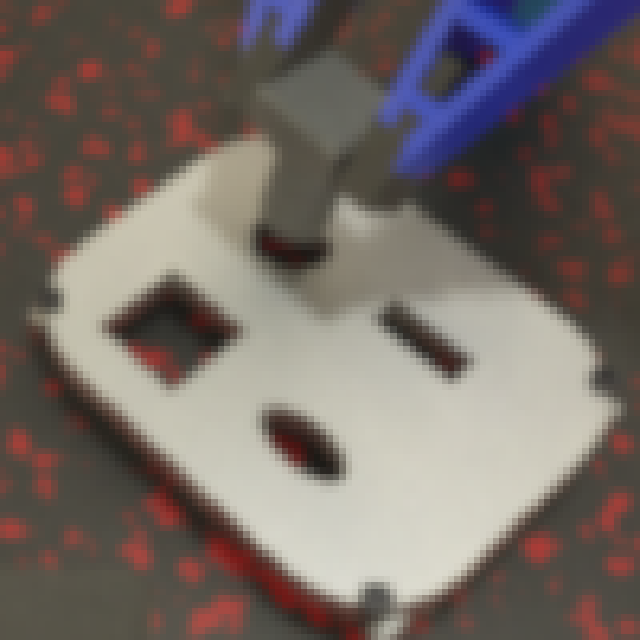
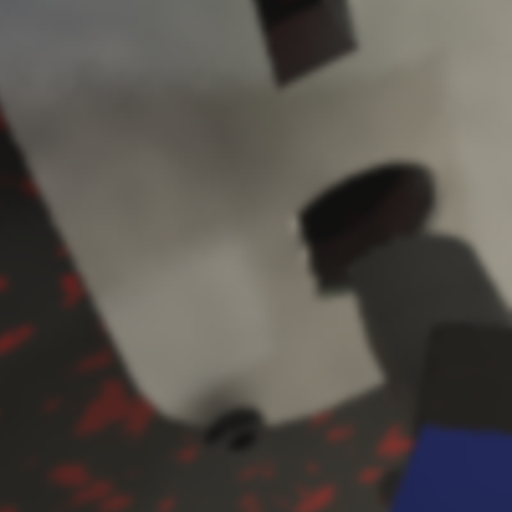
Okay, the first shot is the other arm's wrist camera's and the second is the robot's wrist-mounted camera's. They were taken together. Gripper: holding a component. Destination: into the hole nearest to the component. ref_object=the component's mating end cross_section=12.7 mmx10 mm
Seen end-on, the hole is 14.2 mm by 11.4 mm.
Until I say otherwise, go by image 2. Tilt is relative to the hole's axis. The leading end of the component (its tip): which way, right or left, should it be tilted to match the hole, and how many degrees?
Left, 6.0°
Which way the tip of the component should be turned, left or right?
It should be turned to the left.
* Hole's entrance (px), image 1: (292, 237)
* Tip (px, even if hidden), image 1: (294, 215)
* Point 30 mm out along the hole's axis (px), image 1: (309, 118)
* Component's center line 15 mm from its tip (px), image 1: (314, 155)
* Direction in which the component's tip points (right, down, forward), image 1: [-0.15, 0.71, 0.69]
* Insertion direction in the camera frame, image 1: [-0.01, 0.70, 0.71]
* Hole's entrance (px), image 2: (359, 232)
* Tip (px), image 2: (399, 286)
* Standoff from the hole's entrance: 5.7 mm
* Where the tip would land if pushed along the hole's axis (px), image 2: (362, 233)
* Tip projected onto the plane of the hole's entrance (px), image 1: (291, 236)
